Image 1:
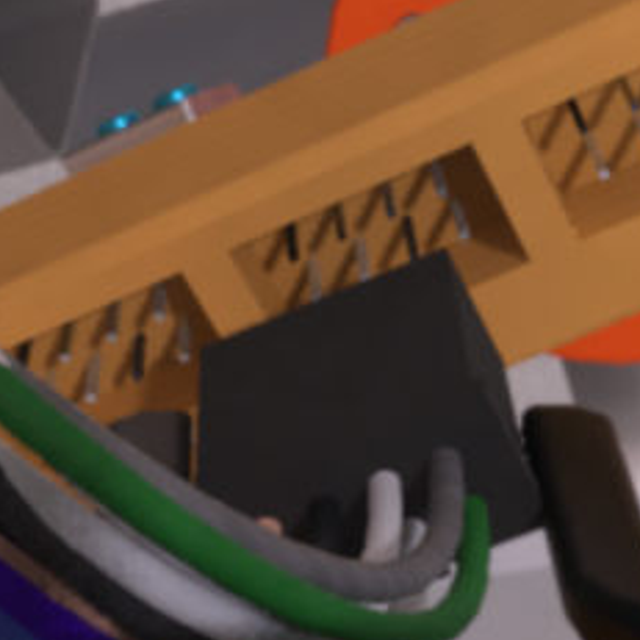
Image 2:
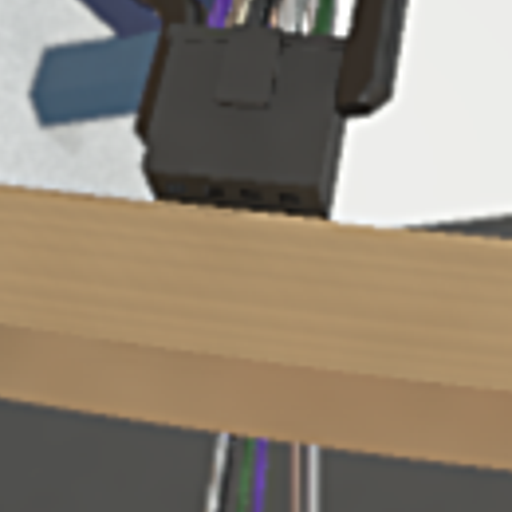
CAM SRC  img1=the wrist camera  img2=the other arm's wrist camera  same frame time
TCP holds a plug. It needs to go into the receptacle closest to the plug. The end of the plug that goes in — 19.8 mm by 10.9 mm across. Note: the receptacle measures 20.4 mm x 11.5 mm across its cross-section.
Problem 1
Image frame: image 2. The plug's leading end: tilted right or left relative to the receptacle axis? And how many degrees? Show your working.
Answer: Leading end at x=235, y=202
10 mm back along its center line: x=251, y=124
If it were straight, that would be at x=253, y=125
The difference has a component of 1.3 px left
At about 8.83 px/mm, that's 1.3 / 8.83 = 0.1 mm
Its rear end leans asin(0.1 / 10) = 1° that way, so its leading end points right
Answer: 1° right

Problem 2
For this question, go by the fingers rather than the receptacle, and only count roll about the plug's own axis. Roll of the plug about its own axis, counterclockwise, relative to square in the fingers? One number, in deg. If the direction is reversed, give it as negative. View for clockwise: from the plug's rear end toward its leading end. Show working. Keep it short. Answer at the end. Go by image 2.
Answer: Across its leading end, its midline runs from x=149, y=194 to x=324, y=210
Square in the fingers, that would run from x=165, y=212 to x=312, y=191
So it's rolled about 25° counterclockwise
Answer: +25

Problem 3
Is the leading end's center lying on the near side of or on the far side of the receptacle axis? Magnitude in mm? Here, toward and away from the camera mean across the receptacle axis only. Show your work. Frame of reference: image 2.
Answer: Image 2: leading end at x=235, y=202, receptacle at x=265, y=269
Image 1: leading end at x=351, y=351, receptacle at x=379, y=256
Let g be the gap along the axis, d the offset away from image 2's camera, and s the offset to the right in image 2
s ≈ -4.7 mm
In image 2 it looks 6.5 mm out along the axis: 0.91 g - 0.41 d - 0.01 s = 6.5
In image 1 it looks 6.7 mm out along the axis: 0.5 g - 0.74 d - 0.44 s = 6.7
Solving: g = 6.1 mm, d = -2.1 mm
Answer: 2.1 mm to the near side

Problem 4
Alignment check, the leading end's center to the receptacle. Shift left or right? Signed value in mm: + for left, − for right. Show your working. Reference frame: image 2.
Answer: Leading end at x=235, y=202, receptacle at x=265, y=269
Gap along the axis ≈ 6.2 mm
Pushed straight in, it lands at x=224, y=252
Its miss has a component of 43.9 px left
Scale that way ≈ 9.26 px/mm
Offset = 43.9 / 9.26 = 4.7 mm
Answer: -4.7
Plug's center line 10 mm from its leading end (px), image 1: x=359, y=433
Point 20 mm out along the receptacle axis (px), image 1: x=402, y=408
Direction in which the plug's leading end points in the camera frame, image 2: [-0.15, 0.87, -0.47]
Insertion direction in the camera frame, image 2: [-0.16, 0.86, -0.48]
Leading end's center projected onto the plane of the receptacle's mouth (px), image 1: x=347, y=307
